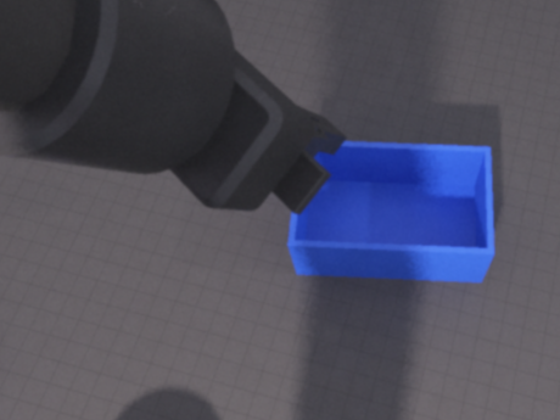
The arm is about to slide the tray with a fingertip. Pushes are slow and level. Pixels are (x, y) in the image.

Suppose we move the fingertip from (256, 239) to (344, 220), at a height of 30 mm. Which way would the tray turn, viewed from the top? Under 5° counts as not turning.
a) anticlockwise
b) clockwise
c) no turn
c
